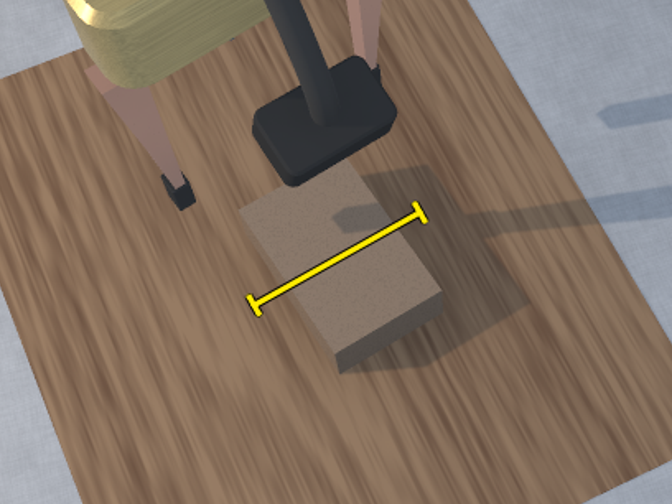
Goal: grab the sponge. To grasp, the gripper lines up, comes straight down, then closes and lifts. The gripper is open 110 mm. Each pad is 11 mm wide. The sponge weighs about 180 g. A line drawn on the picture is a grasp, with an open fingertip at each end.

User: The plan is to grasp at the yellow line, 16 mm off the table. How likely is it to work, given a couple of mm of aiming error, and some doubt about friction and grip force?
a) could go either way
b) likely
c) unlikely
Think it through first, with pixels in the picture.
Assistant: Open fingertips: (254, 305) and (419, 212)
Way in: clear.
The fingers overlap it by 14 mm from their tips.
Width at the pads: 69 mm
Once gripped, the pads press on it head-on.
Weight: about 180 g
Center of mass: (341, 261), 3 mm horizontally from the middle of where it's gripped
The pads can hold that.
Answer: b
